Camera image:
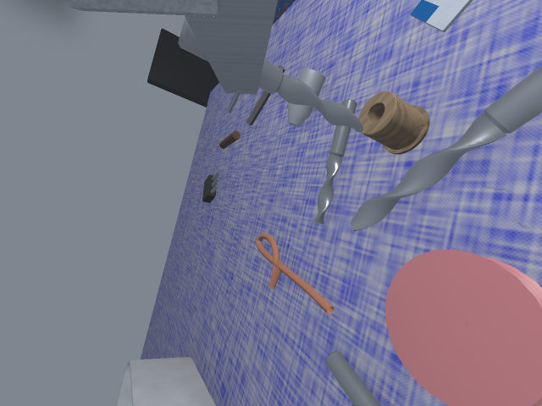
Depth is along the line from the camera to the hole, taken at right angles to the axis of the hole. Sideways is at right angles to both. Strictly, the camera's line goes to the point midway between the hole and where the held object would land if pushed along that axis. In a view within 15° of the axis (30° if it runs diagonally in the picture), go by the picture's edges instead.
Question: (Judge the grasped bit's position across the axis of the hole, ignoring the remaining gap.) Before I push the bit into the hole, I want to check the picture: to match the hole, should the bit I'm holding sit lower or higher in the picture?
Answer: higher
